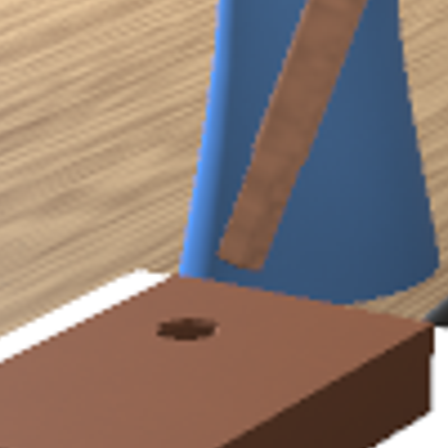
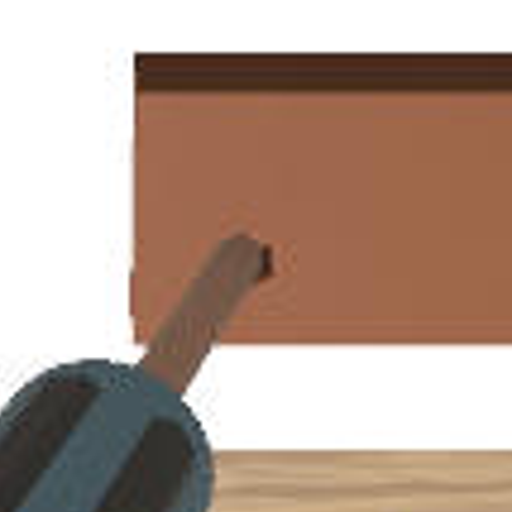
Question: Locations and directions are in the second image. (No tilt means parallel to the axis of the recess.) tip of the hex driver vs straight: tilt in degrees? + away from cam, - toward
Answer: +18°
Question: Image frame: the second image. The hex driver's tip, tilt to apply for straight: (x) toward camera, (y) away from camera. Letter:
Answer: x
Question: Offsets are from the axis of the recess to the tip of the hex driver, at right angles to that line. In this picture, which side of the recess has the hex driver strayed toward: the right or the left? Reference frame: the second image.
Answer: It has strayed toward the left.
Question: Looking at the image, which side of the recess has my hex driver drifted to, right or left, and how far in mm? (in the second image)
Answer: Left, 0.8 mm
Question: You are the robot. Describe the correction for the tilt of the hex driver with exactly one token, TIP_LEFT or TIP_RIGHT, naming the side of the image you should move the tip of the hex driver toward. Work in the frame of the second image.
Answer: TIP_LEFT
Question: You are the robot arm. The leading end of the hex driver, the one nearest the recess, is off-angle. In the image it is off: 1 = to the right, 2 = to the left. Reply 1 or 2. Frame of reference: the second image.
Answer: 1
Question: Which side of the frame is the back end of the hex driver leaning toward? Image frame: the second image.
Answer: Left
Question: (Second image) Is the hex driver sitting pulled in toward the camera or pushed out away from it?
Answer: Pulled in toward the camera, 4.7 mm.
